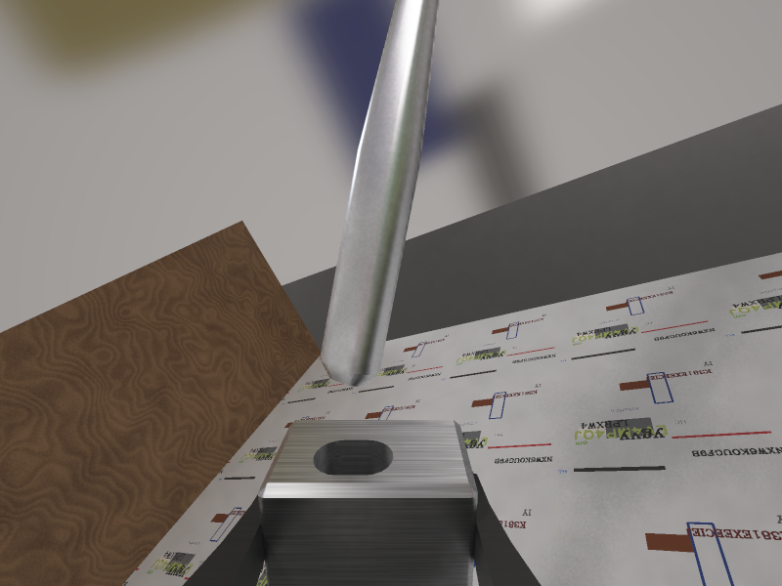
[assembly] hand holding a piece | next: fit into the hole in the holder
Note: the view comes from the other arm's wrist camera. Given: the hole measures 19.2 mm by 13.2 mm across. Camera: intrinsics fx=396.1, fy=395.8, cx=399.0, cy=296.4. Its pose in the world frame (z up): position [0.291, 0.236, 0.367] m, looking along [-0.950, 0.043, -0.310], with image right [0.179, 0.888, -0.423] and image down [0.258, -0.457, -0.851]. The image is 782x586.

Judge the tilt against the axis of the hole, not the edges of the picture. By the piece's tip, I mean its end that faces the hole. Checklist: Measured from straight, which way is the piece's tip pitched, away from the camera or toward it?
The tip is pitched 8° toward the camera.
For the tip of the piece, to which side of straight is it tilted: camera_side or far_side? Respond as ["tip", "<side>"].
["tip", "camera_side"]
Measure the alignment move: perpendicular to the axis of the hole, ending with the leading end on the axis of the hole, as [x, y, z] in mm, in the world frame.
[8.8, 0.6, -0.1]
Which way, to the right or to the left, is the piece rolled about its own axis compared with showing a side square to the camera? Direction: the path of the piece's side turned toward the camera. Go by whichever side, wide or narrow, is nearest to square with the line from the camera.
left
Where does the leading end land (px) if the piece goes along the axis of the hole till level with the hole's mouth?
[348, 435]
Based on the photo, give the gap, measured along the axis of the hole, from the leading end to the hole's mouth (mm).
15.9
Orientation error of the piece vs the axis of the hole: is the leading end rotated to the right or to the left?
left
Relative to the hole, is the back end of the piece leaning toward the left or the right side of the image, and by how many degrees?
Toward the right side, 12 degrees
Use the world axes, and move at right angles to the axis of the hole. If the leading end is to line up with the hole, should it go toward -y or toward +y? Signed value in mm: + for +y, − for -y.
0.6
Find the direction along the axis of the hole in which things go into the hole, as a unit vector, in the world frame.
[0.02, -0.43, -0.90]
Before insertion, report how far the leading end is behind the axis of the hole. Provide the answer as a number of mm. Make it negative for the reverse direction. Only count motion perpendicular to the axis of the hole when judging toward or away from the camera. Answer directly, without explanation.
8.8
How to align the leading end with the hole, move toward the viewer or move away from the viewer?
toward
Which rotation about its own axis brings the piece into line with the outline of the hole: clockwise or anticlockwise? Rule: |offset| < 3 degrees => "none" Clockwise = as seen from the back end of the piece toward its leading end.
anticlockwise
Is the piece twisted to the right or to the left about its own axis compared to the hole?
left
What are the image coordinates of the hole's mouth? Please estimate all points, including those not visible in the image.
[353, 456]
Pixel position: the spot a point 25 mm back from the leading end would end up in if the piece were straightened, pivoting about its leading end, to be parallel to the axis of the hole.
[343, 283]
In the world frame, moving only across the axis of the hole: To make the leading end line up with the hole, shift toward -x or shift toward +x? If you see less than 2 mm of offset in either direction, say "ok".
+x
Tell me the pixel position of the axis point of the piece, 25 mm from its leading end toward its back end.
[365, 282]
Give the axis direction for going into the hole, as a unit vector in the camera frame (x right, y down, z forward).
[0.00, 0.97, 0.25]
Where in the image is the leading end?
[346, 380]
